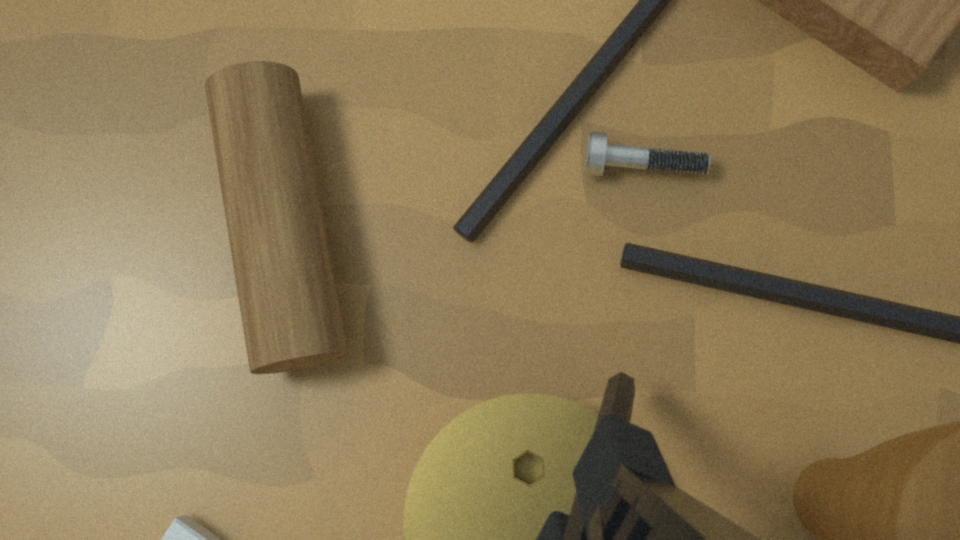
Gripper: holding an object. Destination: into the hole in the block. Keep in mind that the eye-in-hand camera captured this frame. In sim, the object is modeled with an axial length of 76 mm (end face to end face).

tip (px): [621, 385]
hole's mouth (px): [528, 468]
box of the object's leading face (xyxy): [608, 371, 635, 398]
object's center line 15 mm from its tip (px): [616, 409]
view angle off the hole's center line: 2.6°
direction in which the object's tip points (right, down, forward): [0.23, -0.15, 0.96]

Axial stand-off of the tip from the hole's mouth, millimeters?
Can't tell exactly when looking along the axis: about 0 to 9 mm. A side view would help.
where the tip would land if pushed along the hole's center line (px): [619, 386]

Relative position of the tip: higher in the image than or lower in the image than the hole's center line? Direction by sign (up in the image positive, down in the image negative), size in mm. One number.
16.0

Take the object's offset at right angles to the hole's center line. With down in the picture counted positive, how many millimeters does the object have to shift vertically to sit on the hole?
16.0 mm

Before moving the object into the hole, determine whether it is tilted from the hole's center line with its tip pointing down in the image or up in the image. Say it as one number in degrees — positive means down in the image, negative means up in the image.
-19.1

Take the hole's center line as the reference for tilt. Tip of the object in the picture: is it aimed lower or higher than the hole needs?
higher

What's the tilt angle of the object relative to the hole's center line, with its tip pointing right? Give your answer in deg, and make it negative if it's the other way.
9.9

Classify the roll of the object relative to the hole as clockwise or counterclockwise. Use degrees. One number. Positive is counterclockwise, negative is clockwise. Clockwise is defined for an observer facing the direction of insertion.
-1.2

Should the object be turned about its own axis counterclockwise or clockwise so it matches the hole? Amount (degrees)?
counterclockwise, 1.2°
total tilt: 21.7°
